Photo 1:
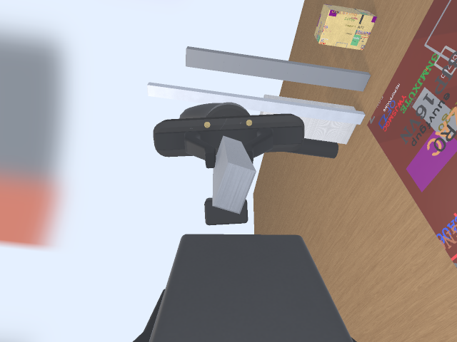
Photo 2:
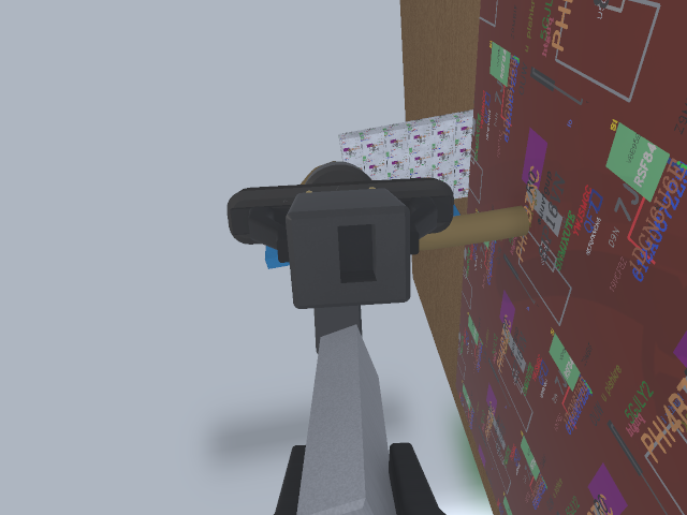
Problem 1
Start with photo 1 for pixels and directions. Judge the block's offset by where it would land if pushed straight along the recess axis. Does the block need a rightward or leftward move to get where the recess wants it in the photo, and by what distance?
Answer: Rightward, 2.3 mm
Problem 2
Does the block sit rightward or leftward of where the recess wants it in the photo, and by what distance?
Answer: Leftward, 2.3 mm
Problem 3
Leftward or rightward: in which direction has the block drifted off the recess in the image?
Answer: Leftward
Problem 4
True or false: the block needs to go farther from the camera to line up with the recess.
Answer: True
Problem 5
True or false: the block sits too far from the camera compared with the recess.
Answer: False
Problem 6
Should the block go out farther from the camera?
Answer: Yes
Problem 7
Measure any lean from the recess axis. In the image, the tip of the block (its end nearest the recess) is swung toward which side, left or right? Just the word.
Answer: right
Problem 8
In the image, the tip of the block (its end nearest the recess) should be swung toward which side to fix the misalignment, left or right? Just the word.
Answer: left
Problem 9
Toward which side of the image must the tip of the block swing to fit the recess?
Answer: Left
